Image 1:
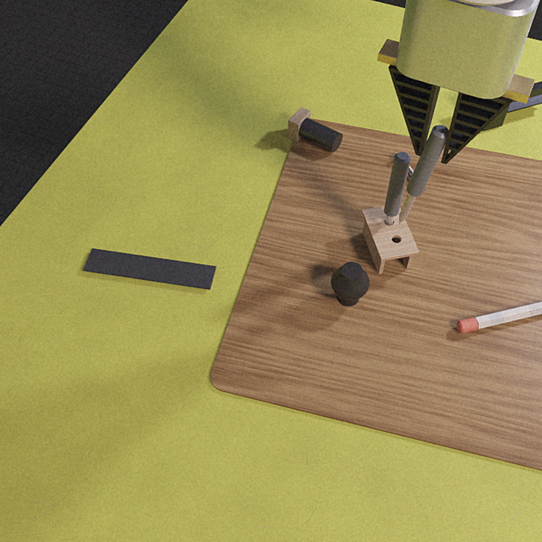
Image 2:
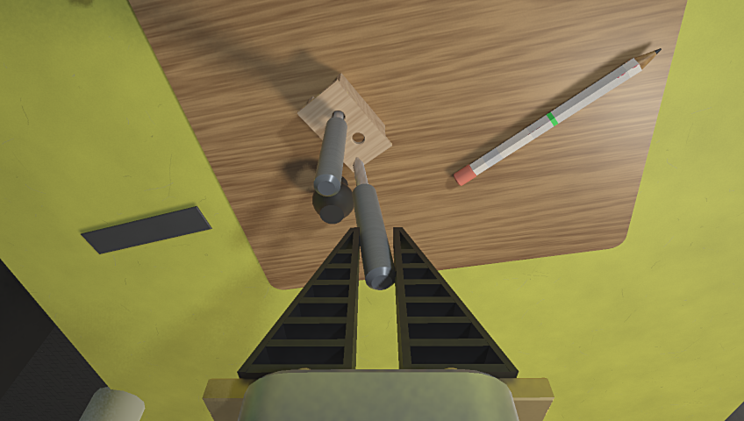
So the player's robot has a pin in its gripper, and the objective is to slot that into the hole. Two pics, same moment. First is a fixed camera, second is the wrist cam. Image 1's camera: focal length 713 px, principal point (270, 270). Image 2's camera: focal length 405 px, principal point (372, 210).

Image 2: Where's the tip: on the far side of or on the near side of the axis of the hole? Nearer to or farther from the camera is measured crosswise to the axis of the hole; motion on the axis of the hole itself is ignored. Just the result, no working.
far side

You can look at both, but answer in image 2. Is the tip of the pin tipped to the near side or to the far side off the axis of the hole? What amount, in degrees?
3 degrees to the far side

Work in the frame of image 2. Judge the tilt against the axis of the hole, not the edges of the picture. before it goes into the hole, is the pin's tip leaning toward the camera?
no

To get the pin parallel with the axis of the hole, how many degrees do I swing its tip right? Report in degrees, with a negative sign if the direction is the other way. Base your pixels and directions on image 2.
+7
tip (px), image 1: (399, 223)
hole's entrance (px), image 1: (396, 238)
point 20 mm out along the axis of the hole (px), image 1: (400, 221)
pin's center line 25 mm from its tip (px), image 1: (409, 201)
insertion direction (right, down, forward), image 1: [0.00, 0.59, 0.81]
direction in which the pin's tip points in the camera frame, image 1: [-0.13, 0.56, 0.81]
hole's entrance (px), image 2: (358, 138)
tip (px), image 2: (356, 157)
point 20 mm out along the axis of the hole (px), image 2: (356, 156)
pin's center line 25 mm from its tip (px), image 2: (361, 181)
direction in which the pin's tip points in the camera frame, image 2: [-0.12, -0.57, 0.81]
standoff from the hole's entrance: 19 mm
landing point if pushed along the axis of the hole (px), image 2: (357, 140)
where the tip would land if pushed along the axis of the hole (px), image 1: (395, 239)

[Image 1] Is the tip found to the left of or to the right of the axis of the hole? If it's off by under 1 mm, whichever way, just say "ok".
ok

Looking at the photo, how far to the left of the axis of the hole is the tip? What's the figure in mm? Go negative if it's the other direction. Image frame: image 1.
0
